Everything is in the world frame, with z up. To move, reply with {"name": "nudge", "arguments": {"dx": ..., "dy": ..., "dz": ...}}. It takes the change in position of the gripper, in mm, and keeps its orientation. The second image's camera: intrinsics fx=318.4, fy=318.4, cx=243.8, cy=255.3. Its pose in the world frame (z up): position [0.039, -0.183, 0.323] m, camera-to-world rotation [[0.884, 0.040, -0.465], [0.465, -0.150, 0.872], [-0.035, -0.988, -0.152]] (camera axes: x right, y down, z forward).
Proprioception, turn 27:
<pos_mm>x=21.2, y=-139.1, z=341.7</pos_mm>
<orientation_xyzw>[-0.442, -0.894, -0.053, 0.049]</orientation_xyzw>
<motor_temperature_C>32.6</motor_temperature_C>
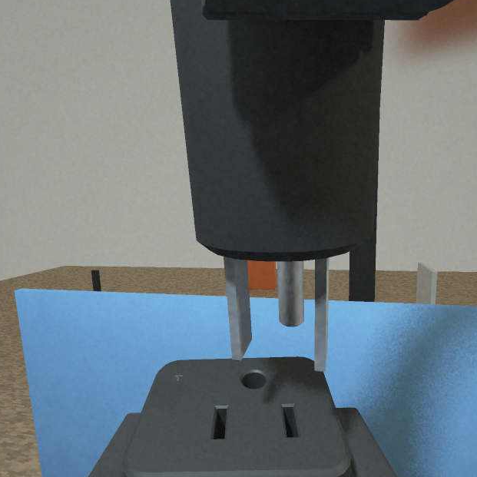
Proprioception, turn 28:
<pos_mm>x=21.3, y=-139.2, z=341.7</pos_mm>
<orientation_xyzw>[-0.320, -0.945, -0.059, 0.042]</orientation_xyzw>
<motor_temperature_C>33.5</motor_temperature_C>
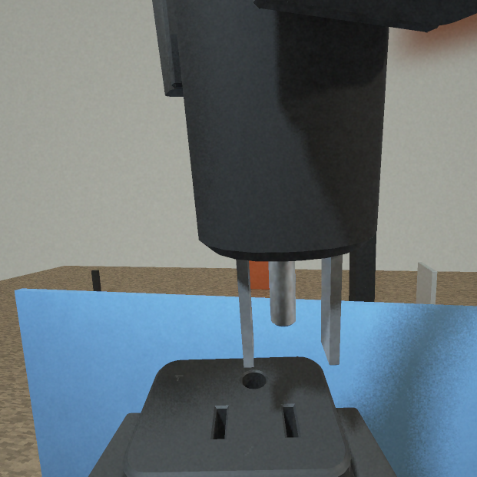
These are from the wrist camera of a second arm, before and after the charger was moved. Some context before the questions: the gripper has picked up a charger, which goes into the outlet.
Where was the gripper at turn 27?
x=21.2, y=-139.1, z=341.7
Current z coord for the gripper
341.7 mm
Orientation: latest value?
[-0.320, -0.945, -0.059, 0.042]
